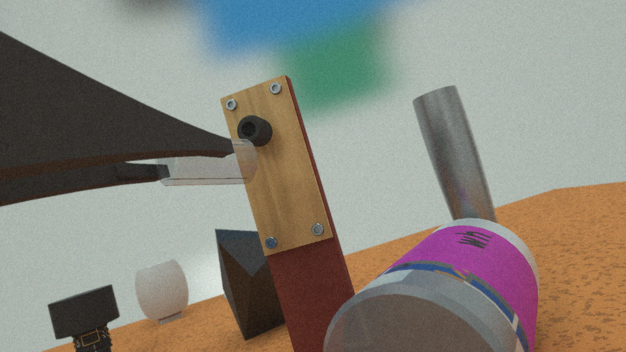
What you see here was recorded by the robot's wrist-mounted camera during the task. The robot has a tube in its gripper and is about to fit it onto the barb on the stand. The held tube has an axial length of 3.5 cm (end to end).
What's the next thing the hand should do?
Tilt the tube's tail end 8 deg toward the top of the picture and 32 deg toward the viewer, pivoting on its leading end. Shift the tube 14.5 mm toward the top of the picture and 7.2 mm away from the viewer. Then push it straight on.
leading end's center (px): (244, 161)
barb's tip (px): (248, 129)
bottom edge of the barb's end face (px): (246, 140)
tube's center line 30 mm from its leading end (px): (178, 160)
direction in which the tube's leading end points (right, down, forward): [0.72, -0.01, 0.69]
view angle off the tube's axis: 56 deg
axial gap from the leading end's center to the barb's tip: 14.0 mm
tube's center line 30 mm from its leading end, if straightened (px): (212, 158)
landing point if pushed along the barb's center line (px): (256, 162)
